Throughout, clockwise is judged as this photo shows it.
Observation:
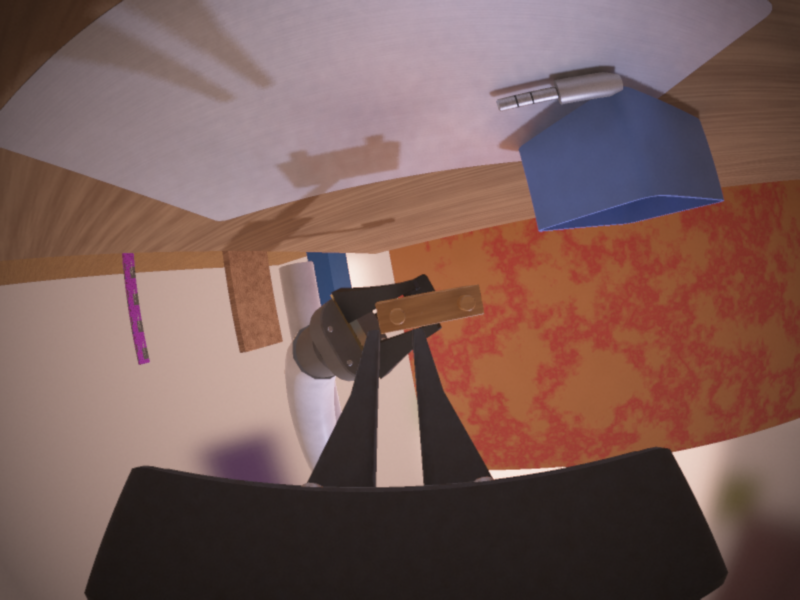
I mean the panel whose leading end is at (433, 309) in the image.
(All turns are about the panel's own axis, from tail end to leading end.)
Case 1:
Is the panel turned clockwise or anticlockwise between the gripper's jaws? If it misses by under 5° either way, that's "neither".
Clockwise
